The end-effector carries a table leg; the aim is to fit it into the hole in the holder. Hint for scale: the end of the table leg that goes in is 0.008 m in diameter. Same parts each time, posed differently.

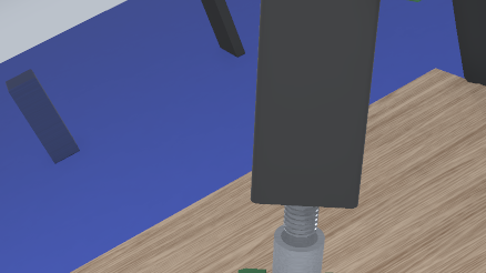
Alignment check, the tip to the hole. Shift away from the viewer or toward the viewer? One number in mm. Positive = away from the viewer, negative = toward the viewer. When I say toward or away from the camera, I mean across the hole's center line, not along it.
0.0
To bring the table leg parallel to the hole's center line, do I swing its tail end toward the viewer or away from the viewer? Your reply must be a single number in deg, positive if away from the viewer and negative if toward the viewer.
0
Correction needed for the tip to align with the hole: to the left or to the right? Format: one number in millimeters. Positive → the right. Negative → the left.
0.0
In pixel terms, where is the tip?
(300, 228)
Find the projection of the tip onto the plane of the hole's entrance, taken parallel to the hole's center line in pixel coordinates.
(299, 236)

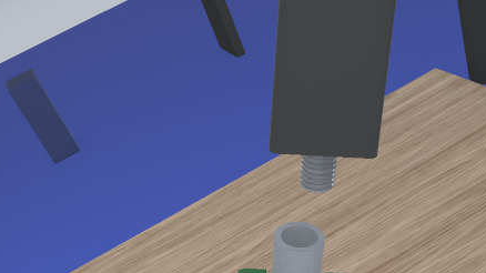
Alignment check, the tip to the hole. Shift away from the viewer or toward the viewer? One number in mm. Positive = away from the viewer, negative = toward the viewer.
-5.7
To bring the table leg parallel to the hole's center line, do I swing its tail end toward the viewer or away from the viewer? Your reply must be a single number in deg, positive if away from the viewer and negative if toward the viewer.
0
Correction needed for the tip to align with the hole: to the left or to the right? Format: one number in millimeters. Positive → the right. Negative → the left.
-2.9
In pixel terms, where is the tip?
(316, 184)
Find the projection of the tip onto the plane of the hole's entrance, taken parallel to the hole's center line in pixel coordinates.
(313, 223)

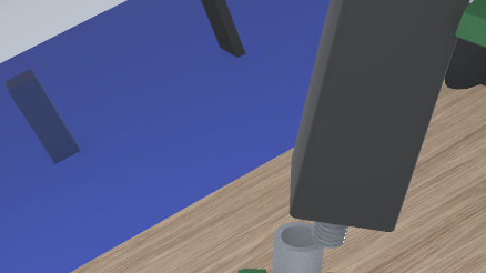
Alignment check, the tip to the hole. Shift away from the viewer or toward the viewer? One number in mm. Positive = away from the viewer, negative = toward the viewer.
0.4
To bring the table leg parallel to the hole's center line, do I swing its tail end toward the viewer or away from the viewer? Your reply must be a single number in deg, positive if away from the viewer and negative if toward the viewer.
5
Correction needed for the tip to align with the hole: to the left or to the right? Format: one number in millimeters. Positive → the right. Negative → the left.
-6.5
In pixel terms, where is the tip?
(327, 237)
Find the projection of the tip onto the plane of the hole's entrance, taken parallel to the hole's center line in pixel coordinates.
(327, 240)

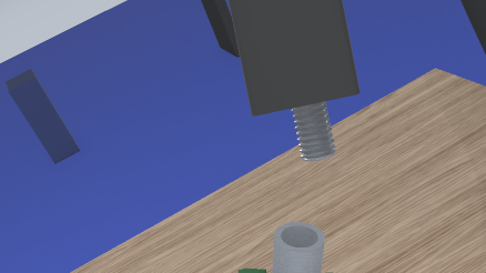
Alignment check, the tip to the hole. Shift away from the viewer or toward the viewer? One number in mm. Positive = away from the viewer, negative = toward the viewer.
-6.1
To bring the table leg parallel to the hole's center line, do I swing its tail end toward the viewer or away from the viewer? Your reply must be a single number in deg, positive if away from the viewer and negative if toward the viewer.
-14
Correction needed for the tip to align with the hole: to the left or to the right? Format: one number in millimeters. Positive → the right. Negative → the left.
-2.8
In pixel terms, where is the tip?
(318, 155)
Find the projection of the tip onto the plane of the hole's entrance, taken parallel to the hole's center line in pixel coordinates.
(312, 222)

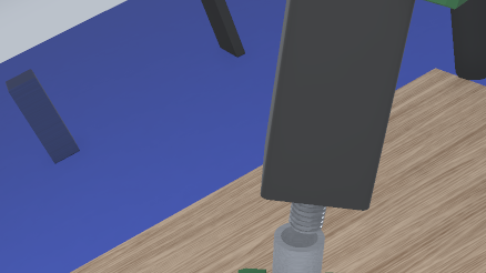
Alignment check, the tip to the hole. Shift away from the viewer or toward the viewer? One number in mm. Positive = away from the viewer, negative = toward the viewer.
1.5
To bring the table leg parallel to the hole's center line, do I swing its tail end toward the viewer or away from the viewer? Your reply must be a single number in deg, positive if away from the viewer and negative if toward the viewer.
2
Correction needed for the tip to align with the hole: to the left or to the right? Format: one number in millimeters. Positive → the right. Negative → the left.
-1.1
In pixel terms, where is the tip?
(305, 223)
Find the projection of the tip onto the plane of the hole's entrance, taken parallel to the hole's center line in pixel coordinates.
(304, 240)

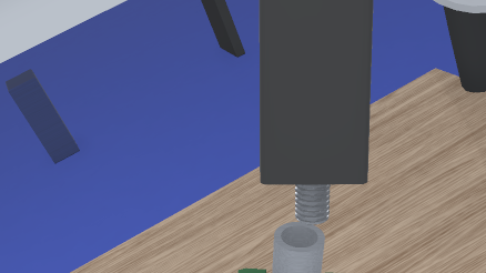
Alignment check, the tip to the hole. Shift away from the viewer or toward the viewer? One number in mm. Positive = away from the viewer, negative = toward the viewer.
-1.4
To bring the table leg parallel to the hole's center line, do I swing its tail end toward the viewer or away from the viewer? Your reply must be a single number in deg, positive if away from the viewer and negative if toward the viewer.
-7
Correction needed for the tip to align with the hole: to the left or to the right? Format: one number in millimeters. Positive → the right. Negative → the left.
-2.5
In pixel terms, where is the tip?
(312, 217)
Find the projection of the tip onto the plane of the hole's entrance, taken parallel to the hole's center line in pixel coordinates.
(310, 233)

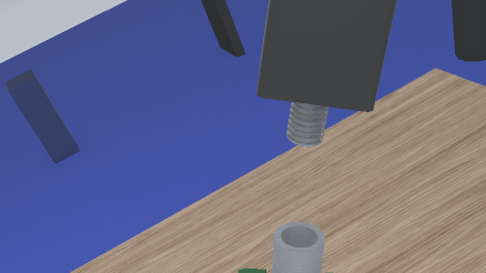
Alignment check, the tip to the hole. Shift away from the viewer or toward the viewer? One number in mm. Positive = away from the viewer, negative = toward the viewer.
-2.3
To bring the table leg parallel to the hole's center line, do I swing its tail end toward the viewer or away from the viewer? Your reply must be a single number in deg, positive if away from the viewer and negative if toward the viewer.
2
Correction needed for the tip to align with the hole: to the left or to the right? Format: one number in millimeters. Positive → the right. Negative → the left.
0.6
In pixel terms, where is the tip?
(304, 137)
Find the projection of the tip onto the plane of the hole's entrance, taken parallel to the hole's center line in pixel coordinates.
(297, 230)

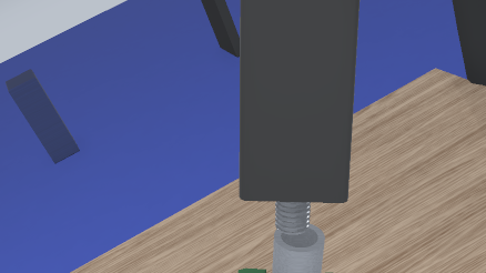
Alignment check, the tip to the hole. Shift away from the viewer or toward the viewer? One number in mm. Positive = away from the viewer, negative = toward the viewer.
0.9
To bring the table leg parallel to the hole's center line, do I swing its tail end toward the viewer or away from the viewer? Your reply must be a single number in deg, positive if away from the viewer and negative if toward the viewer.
-1
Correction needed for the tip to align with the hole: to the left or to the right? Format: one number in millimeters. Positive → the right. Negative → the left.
1.8
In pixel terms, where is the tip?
(292, 225)
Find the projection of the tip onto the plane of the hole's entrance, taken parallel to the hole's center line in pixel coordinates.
(291, 238)
